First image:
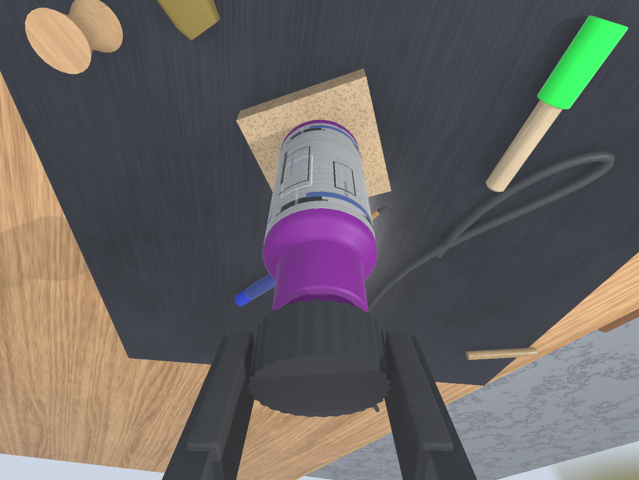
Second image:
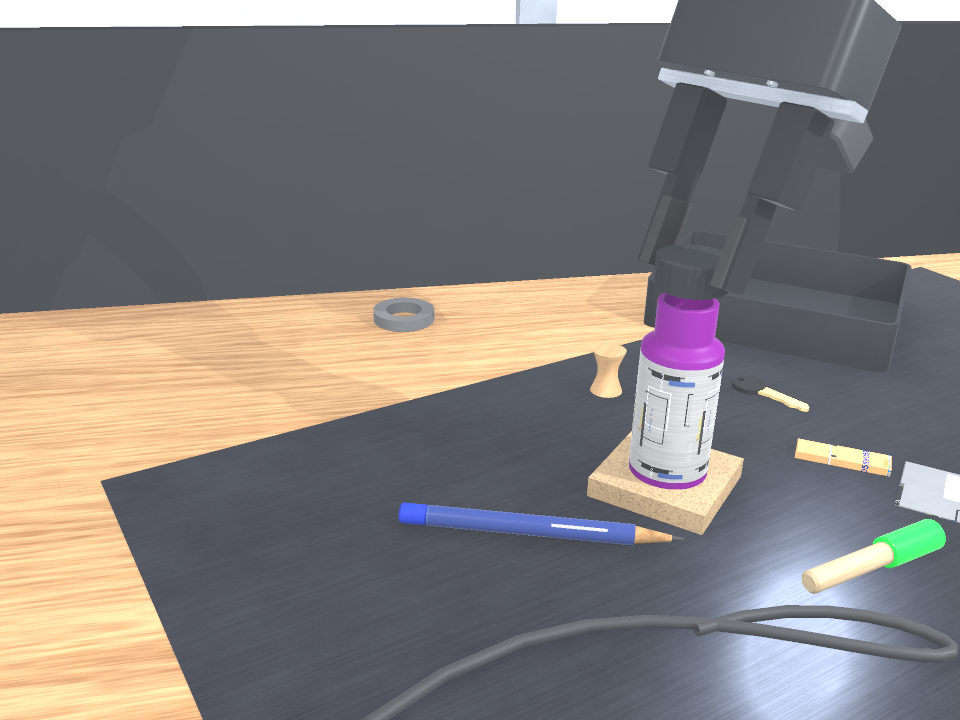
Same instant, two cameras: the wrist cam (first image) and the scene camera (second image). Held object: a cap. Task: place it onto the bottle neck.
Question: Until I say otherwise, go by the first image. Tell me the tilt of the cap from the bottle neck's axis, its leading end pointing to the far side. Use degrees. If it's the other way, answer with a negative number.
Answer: 0
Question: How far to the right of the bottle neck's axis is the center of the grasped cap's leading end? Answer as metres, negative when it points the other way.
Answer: -0.0002
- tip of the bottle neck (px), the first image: [320, 317]
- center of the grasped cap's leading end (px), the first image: [319, 338]
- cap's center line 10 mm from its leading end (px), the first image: [319, 371]
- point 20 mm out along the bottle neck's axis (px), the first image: [320, 382]
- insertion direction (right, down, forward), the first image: [0.00, -0.68, 0.73]
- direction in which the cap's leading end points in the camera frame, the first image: [0.00, -0.68, 0.73]
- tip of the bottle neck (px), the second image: [688, 300]
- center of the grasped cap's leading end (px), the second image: [691, 285]
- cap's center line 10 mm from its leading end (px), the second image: [693, 266]
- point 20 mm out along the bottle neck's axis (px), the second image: [693, 261]
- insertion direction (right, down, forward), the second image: [-0.02, 0.90, 0.44]
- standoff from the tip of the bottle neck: 0.0075 m
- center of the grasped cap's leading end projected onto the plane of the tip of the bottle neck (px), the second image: [689, 299]
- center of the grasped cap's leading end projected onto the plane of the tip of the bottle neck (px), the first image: [319, 316]
